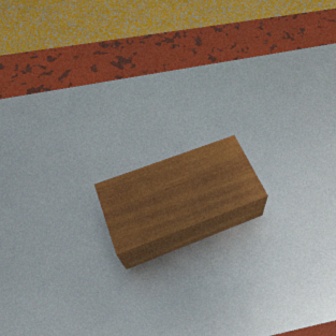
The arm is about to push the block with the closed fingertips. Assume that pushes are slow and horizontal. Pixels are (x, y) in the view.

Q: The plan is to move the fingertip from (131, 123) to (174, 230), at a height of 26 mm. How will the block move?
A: It slides, and turns counterclockwise by about 45° (seen from above).
